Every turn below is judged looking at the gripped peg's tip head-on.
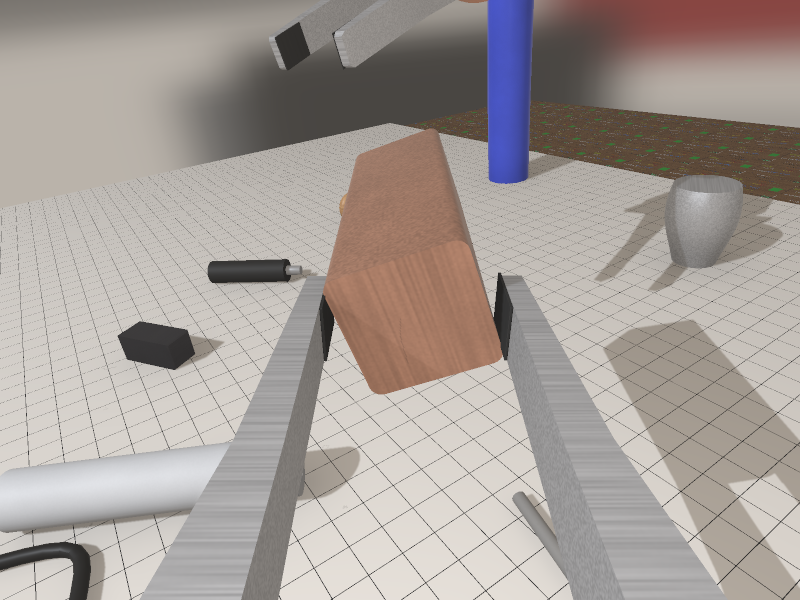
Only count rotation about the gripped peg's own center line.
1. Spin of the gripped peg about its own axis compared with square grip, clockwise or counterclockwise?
clockwise
